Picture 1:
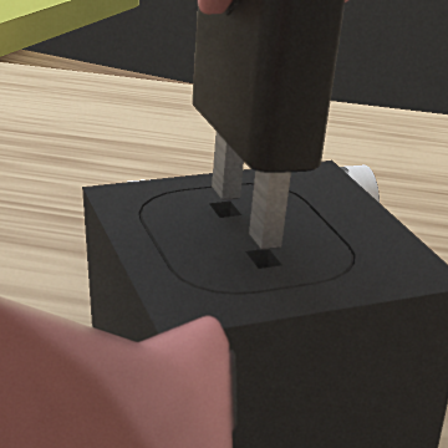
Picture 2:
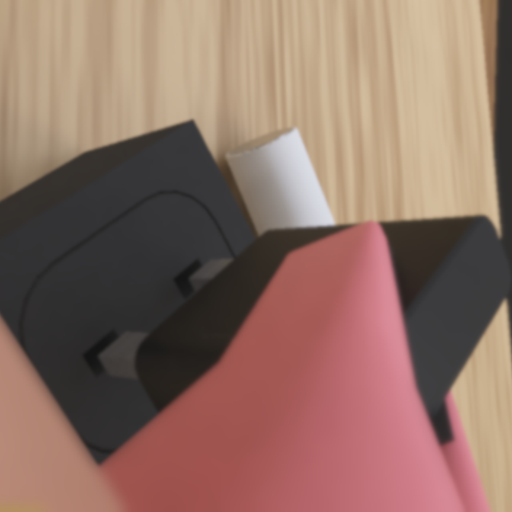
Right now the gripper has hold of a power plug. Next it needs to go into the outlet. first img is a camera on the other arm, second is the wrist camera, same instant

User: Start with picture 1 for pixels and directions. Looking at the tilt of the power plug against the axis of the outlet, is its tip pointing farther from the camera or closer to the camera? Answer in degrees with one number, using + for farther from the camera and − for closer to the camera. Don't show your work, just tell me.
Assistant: -1
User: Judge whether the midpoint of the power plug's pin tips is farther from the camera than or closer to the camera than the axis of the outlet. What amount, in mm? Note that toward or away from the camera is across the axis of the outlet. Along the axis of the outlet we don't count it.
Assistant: 0.0 mm
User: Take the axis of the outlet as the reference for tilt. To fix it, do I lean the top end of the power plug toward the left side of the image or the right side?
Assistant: Left side
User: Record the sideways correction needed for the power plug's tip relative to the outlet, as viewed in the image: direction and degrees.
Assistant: Right, 3°
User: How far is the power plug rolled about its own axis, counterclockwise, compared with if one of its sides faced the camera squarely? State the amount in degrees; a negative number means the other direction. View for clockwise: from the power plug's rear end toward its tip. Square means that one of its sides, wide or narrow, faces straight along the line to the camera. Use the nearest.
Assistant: +23
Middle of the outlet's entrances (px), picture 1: [243, 232]
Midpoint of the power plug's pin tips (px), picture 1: [244, 217]
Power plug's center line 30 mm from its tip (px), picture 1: [259, 60]
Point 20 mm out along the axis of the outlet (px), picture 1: [247, 134]
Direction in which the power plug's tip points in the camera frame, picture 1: [-0.09, 0.82, 0.57]
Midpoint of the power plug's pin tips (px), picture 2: [161, 313]
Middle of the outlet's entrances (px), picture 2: [150, 313]
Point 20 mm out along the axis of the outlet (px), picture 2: [222, 310]
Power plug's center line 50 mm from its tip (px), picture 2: [389, 320]
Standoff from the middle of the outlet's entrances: 3.3 mm
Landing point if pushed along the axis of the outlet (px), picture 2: [150, 313]
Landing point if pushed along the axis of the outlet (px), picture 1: [243, 232]
